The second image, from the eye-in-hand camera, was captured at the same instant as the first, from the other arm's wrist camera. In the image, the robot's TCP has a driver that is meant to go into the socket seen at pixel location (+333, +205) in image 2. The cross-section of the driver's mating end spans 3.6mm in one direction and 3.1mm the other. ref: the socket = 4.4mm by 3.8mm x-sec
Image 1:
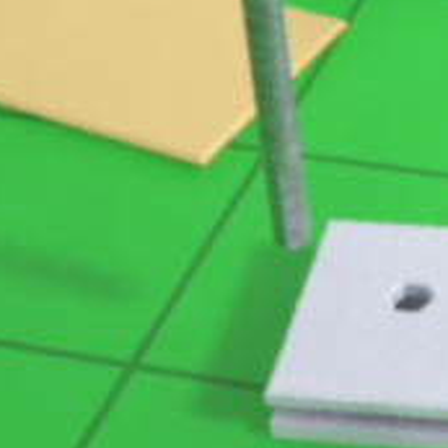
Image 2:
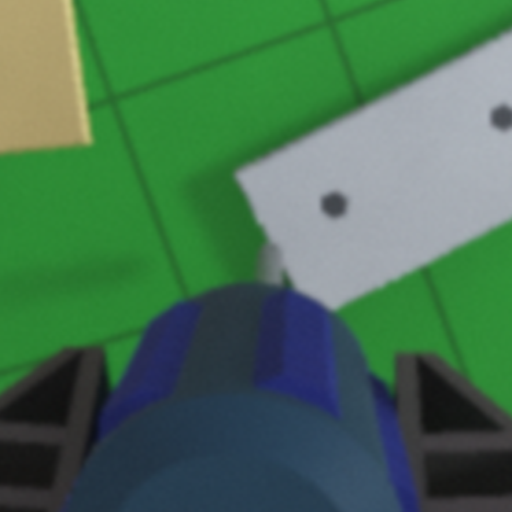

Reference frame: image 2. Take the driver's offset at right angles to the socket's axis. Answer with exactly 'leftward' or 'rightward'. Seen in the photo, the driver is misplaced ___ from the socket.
leftward

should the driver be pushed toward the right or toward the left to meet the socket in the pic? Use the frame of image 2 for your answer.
toward the right

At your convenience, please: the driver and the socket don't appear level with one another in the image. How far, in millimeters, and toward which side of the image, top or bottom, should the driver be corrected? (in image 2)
Toward the top, 6 mm

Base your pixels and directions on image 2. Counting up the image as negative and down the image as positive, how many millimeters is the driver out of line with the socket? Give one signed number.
+6 mm
